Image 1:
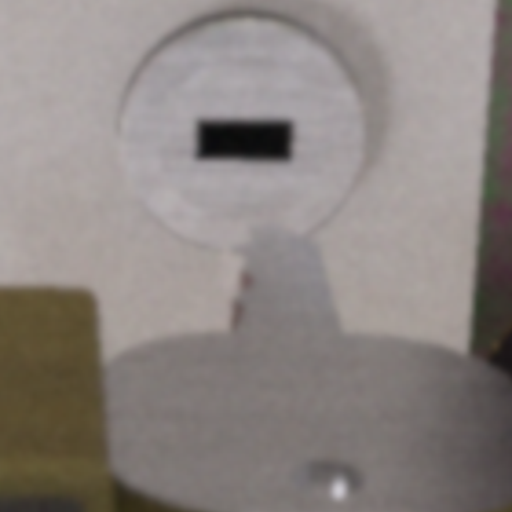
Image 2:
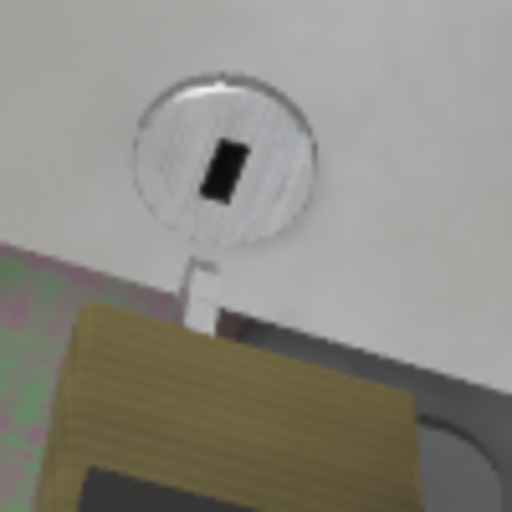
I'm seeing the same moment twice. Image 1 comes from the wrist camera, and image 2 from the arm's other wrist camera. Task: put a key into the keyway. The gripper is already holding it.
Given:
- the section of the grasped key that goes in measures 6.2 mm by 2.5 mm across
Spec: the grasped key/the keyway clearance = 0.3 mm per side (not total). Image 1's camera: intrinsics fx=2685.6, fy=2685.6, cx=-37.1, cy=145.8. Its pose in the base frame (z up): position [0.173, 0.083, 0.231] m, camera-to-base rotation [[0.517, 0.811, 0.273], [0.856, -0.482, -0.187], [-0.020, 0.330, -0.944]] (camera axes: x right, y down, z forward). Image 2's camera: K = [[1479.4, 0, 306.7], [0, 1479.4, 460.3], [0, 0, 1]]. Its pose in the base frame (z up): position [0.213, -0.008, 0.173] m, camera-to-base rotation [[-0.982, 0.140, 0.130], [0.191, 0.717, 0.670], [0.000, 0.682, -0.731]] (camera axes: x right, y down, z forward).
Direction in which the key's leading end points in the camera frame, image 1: [0.02, -0.33, 0.94]
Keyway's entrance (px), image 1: (244,140)
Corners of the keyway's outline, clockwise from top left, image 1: (196,118), (294,119), (292,162), (194,160)
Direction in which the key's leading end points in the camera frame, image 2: [0.00, -0.68, 0.73]
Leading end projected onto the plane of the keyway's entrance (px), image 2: (210,167)
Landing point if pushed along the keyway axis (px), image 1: (244,158)
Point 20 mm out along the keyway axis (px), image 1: (269,244)
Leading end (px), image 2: (200,268)
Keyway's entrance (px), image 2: (224,171)

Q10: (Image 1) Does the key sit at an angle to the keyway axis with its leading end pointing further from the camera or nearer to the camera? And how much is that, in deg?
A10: 0°

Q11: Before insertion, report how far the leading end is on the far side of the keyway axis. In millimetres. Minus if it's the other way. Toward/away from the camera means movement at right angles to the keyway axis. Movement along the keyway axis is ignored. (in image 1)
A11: 1.3
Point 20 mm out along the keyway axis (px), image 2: (214,298)
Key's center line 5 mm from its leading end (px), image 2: (197,303)
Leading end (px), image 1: (263,242)
